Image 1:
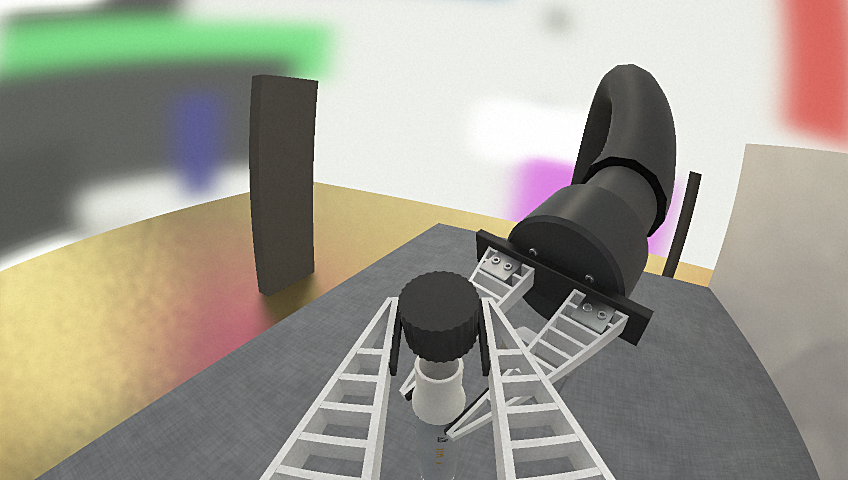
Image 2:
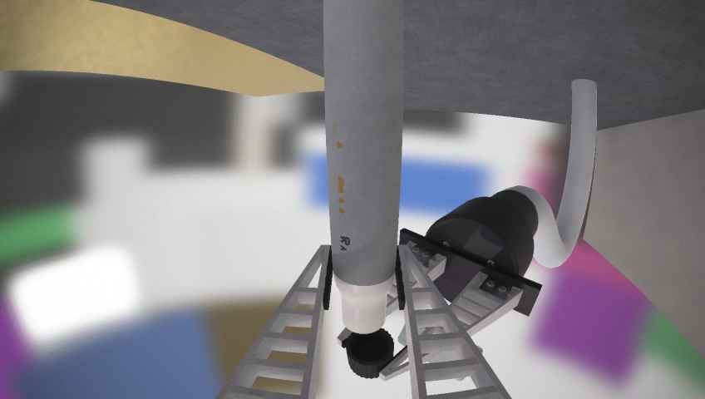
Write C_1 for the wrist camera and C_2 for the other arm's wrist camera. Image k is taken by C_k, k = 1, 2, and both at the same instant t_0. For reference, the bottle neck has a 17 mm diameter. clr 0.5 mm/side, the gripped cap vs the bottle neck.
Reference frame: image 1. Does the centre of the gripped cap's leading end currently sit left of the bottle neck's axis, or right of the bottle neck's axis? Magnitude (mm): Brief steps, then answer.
Leading end at [441, 332], bottle neck at [438, 363]
Gap along the axis ≈ 19.9 mm
Pushed straight on, it lands at [440, 371]
Its miss has a component of 2.0 px right
Scale that way ≈ 2.91 px/mm
Offset = 2.0 / 2.91 = 0.7 mm
=> right, 0.7 mm

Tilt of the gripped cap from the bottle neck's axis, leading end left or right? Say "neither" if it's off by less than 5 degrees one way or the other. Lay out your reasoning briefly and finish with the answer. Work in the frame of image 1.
Leading end at [441, 332]
10 mm back along its center line: [439, 311]
If it were straight, that would be at [441, 307]
The difference has a component of 2.3 px left
At about 3.58 px/mm, that's 2.3 / 3.58 = 0.6 mm
Its rear end leans asin(0.6 / 10) = 3° that way, so its leading end points right
=> neither

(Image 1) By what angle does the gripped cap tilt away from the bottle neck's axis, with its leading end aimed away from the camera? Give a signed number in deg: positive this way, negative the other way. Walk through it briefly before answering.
If it were straight, the gripped cap would be seen about 43° from end-on
It's seen about 36° from end-on
Its rear end leans 43 - 36 = 7° closer to the camera, so its leading end points farther from the camera
=> 7

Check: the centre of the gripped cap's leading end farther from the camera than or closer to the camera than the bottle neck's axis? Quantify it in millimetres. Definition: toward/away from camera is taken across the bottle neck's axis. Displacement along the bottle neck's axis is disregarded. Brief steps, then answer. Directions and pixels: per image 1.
Image 1: leading end at [441, 332], bottle neck at [438, 363]
Image 2: leading end at [369, 344], bottle neck at [363, 318]
Let g be the gap along the axis, d the offset away from image 1's camera, and s the offset to the right in image 1
s ≈ 0.7 mm
In image 1 it looks 9.6 mm out along the axis: 0.61 g + 0.79 d = 9.6
In image 2 it looks 2.8 mm across the axis (right is positive): -0.71 d + 0.71 s = 2.8
Solving: g = 19.9 mm, d = -3.2 mm
=> closer, 3.2 mm

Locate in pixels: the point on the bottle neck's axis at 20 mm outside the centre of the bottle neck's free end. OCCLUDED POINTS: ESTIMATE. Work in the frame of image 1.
[439, 324]

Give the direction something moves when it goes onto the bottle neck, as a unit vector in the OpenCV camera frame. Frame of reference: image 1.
[0.01, 0.86, 0.51]

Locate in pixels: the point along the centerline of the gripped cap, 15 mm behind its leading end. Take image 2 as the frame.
[370, 359]

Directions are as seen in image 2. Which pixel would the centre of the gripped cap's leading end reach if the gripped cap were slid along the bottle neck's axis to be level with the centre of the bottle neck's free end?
[370, 315]
